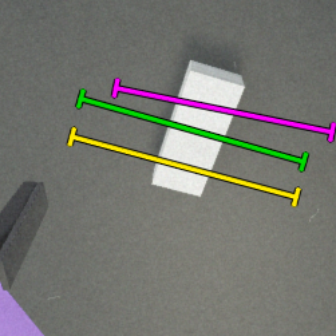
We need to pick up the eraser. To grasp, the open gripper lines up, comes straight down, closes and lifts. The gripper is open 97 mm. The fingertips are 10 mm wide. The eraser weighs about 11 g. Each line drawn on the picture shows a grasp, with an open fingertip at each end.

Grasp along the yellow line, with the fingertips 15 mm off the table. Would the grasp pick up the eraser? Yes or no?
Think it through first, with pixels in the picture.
Open fingertips: (72, 136) and (296, 197)
Way in: clear.
Between the pads: nothing. They close 3 mm short of it.
Answer: No
